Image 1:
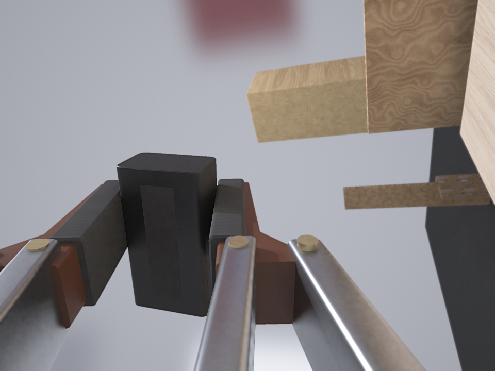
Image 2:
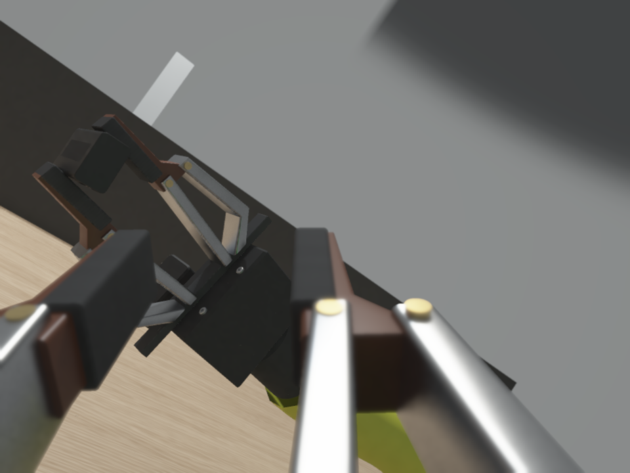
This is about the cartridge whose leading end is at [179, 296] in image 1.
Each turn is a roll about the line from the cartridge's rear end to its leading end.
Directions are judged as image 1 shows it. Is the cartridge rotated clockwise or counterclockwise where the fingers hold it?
Clockwise
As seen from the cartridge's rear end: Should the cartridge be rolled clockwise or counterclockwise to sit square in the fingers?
Counterclockwise
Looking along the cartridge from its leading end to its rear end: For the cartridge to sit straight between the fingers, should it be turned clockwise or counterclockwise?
Clockwise
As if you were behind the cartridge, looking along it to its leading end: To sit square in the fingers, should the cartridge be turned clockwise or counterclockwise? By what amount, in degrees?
Counterclockwise, 15°
